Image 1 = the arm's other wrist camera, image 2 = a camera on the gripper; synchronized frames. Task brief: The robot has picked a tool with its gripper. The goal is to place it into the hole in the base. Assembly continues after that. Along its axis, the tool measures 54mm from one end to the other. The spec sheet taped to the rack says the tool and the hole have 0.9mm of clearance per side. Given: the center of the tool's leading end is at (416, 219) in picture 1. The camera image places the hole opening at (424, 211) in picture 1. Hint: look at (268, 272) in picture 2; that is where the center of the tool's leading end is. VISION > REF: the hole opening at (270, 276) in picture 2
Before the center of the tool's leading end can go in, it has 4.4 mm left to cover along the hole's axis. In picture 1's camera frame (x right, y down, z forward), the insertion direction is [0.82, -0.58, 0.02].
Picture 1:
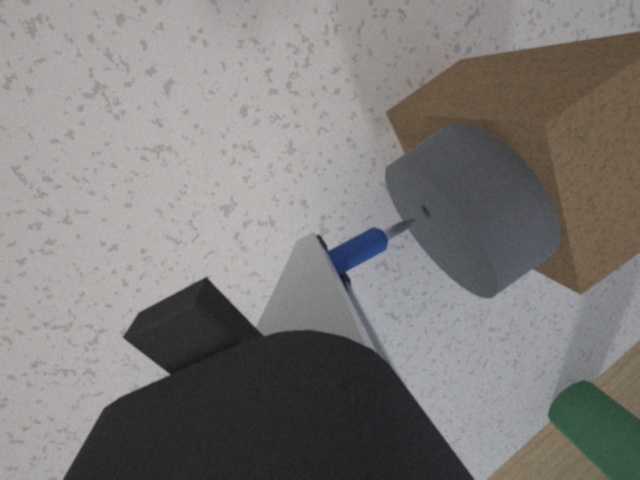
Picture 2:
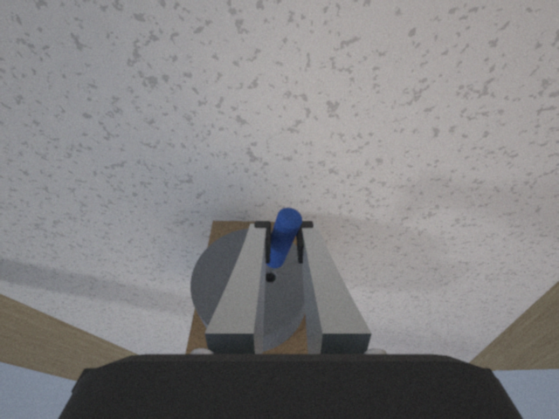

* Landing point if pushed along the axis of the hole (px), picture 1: (425, 212)
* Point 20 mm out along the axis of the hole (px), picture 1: (382, 241)
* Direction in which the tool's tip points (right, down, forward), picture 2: [-0.18, 0.58, 0.79]
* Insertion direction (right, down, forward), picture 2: [0.00, 0.64, 0.77]
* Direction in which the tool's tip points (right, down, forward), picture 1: [0.88, -0.46, 0.15]
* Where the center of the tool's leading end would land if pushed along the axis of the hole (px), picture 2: (269, 276)

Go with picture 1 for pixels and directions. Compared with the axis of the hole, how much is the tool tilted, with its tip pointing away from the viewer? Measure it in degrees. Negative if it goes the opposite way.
9

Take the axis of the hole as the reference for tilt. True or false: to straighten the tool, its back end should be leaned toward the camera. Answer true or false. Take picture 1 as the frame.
false
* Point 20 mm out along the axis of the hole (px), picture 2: (269, 257)

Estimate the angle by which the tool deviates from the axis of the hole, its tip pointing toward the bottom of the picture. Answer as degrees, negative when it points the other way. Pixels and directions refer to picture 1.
7

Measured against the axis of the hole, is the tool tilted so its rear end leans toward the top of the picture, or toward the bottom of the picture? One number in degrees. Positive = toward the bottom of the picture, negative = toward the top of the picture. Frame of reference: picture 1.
-7
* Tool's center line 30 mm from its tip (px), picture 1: (349, 254)

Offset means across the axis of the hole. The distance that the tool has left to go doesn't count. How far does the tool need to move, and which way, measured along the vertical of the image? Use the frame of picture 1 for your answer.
0.6 mm toward the top

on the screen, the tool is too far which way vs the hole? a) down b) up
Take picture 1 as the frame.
a
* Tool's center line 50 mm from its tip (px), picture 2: (288, 221)
